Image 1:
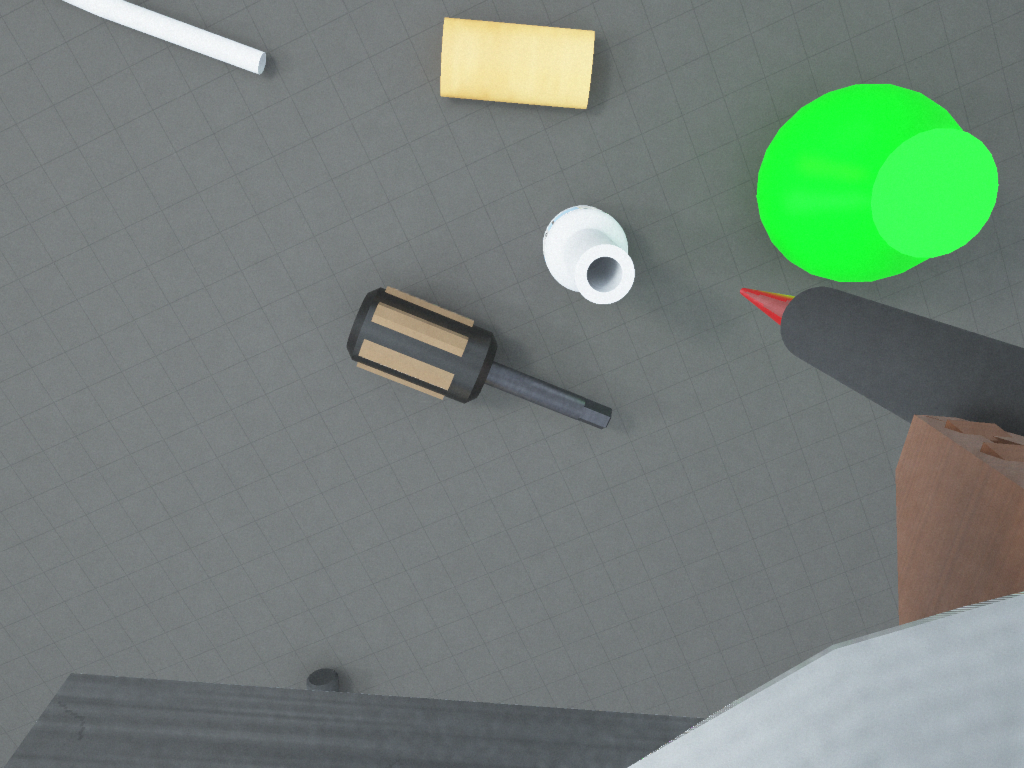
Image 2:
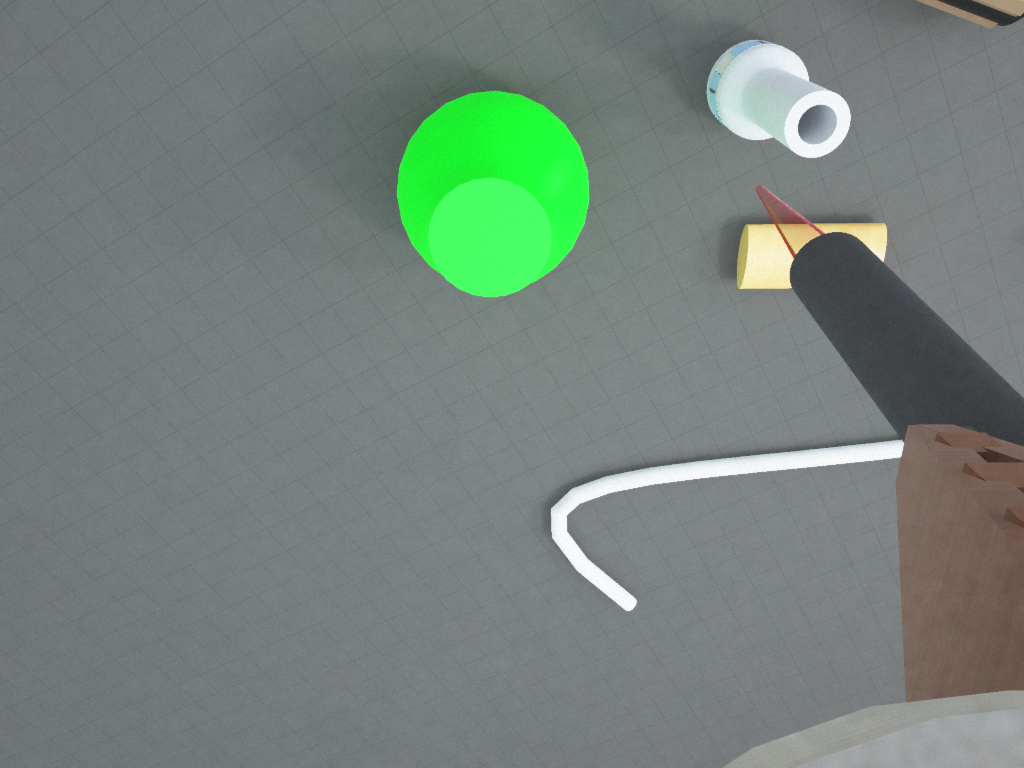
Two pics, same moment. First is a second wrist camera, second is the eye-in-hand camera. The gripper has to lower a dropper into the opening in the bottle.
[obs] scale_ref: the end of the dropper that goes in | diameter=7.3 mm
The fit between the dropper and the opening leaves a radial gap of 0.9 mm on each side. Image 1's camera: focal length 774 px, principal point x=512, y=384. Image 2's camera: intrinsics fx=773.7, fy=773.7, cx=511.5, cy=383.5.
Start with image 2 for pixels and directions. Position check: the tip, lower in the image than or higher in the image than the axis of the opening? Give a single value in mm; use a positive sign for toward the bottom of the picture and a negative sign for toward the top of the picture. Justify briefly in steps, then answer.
Tip at x=759, y=188, opening at x=817, y=124
Gap along the axis ≈ 38.2 mm
Pushed straight in, it lands at x=714, y=145
Its miss has a component of 21.1 px toward the bottom of the picture
Scale that way ≈ 4.38 px/mm
Offset = 21.1 / 4.38 = 4.8 mm
Answer: 4.8
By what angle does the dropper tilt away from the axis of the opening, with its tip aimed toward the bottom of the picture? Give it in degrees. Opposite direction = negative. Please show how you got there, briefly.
Tip at x=759, y=188
50 mm back along its center line: x=856, y=300
If it were straight, that would be at x=859, y=285
The difference has a component of 15.8 px toward the bottom of the picture
At about 6.79 px/mm, that's 15.8 / 6.79 = 2.3 mm
Its back end leans asin(2.3 / 50) = 3° that way, so its tip points toward the top of the picture
Answer: -3
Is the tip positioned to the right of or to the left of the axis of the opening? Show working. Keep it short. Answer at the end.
Tip at x=759, y=188, opening at x=817, y=124
Gap along the axis ≈ 38.2 mm
Pushed straight in, it lands at x=714, y=145
Its miss has a component of 99.1 px to the left
Scale that way ≈ 4.2 px/mm
Offset = 99.1 / 4.2 = 23.6 mm
Answer: Left
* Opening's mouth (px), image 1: x=604, y=274
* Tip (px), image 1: x=743, y=291
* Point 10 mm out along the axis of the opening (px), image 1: x=609, y=281
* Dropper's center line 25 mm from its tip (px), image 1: x=786, y=310
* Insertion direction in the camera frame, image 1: [-0.01, -0.29, 0.96]
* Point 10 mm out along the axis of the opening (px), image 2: x=832, y=133
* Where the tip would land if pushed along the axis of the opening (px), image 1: x=698, y=264
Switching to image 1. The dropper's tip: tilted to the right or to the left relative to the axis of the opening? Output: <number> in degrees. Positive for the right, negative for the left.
0
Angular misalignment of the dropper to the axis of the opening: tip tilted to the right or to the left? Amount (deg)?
0 degrees
